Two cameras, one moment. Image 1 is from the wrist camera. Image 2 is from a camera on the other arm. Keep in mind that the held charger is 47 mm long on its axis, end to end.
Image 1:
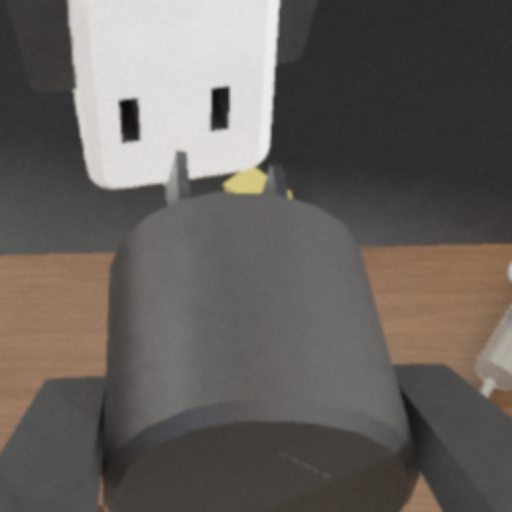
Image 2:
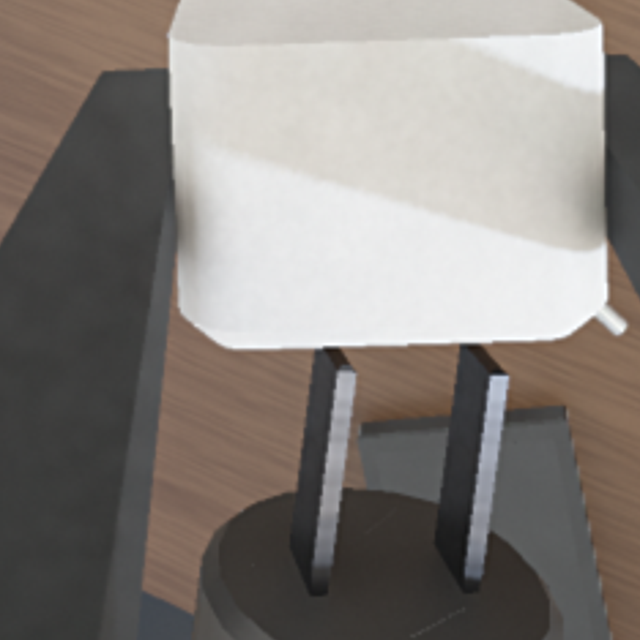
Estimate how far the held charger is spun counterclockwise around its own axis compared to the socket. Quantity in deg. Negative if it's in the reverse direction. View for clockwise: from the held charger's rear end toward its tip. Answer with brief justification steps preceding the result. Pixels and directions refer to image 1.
Across its tip, its midline runs from (170, 167) to (275, 181)
Matched to the socket, that would run from (169, 176) to (277, 172)
So it's rolled about 13° clockwise
So: -13
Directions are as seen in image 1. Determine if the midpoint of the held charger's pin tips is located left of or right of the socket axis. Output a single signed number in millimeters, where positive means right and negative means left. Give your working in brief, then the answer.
Tip at (223, 174), socket at (175, 114)
Gap along the axis ≈ 11.0 mm
Pushed straight in, it lands at (205, 124)
Its miss has a component of 26.0 px right
Scale that way ≈ 7.18 px/mm
Offset = 26.0 / 7.18 = 3.6 mm
So: 3.6
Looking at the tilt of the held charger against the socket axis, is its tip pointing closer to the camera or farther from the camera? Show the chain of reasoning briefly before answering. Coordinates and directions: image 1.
If it were straight, the held charger would be seen about 43° from end-on
It's seen about 40° from end-on
Its rear end leans 43 - 40 = 3° closer to the camera, so its tip points farther from the camera
So: farther
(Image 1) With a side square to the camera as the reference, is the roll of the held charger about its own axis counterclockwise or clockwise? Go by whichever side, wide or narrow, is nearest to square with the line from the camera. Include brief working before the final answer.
Across its tip, its midline runs from (170, 167) to (275, 181)
Square to the camera, that would run from (170, 180) to (277, 168)
So it's rolled about 19° clockwise
So: clockwise
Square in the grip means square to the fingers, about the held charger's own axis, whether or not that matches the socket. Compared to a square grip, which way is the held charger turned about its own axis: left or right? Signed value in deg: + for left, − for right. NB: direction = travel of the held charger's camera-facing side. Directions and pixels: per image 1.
-13
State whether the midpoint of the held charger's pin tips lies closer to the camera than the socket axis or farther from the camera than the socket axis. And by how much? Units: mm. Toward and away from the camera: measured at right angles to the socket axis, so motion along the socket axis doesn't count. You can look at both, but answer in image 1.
farther, 3.4 mm
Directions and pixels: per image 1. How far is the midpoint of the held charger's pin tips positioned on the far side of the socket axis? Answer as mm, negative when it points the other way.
3.4
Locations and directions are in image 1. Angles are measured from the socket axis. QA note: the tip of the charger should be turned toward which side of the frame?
Left
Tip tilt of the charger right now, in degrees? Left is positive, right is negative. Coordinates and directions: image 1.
-8°
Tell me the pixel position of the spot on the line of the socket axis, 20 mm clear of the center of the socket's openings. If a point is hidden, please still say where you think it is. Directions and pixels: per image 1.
(206, 212)
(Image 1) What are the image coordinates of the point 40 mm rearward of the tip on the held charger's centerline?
(253, 434)
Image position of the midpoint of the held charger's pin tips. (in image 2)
(411, 351)
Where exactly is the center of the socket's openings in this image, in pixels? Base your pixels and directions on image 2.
(355, 230)
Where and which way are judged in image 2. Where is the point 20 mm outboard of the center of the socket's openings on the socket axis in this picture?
(363, 477)
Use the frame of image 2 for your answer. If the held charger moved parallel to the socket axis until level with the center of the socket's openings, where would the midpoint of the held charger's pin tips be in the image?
(407, 217)
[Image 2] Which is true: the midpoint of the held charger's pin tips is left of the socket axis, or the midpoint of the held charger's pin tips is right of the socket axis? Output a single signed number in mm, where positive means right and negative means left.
4.1
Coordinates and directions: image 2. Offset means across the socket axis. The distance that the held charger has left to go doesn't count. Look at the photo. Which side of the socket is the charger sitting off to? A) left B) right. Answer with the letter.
B
